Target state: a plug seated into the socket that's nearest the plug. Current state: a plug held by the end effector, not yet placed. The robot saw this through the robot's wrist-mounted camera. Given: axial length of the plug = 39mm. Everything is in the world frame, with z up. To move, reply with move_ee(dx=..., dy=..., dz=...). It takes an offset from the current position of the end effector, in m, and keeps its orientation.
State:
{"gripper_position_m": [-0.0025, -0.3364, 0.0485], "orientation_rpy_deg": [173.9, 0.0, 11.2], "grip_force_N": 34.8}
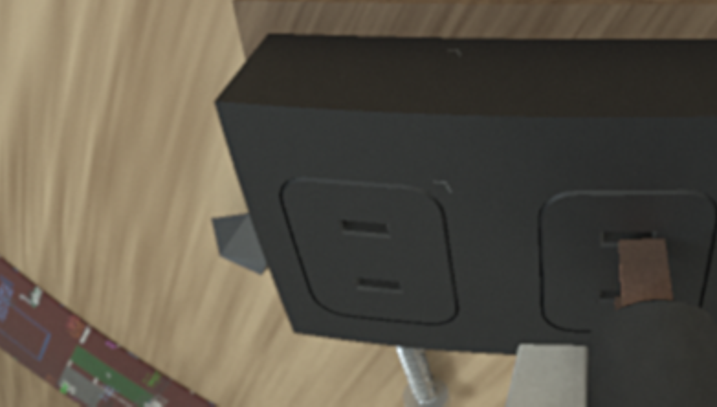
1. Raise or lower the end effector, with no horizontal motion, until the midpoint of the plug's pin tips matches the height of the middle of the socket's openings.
move_ee(dx=0.0000, dy=0.0000, dz=-0.0003)
